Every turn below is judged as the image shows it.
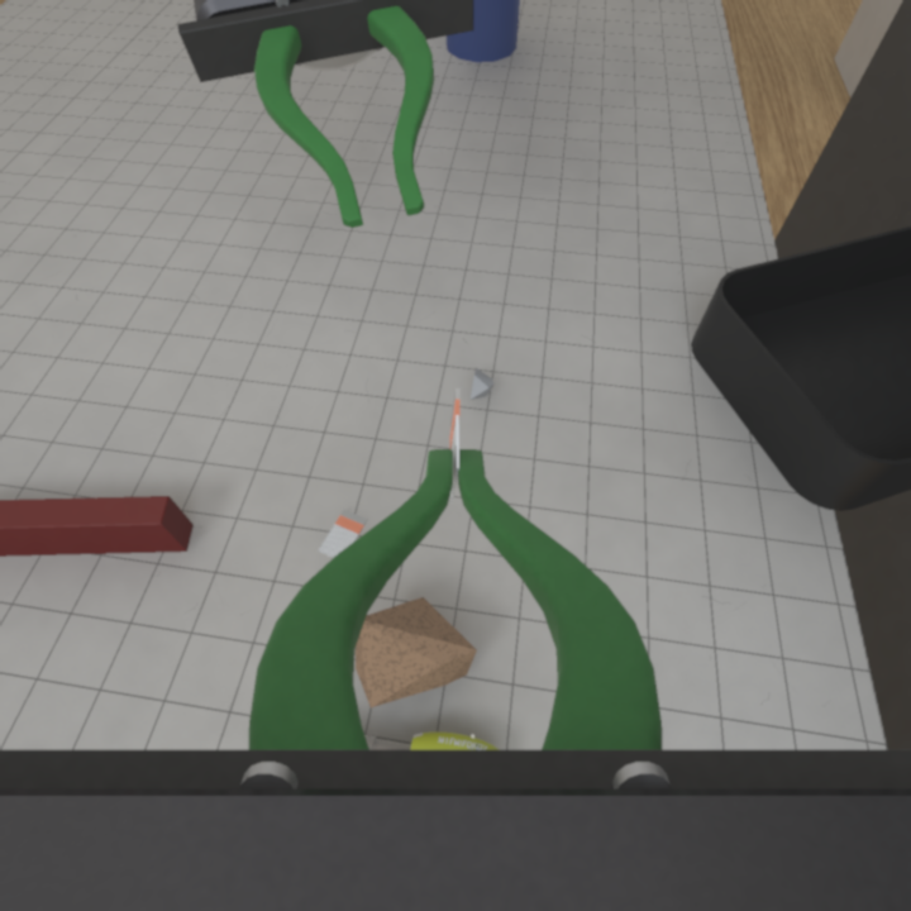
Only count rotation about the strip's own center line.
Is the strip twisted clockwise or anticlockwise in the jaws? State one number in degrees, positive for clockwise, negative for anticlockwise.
6.0
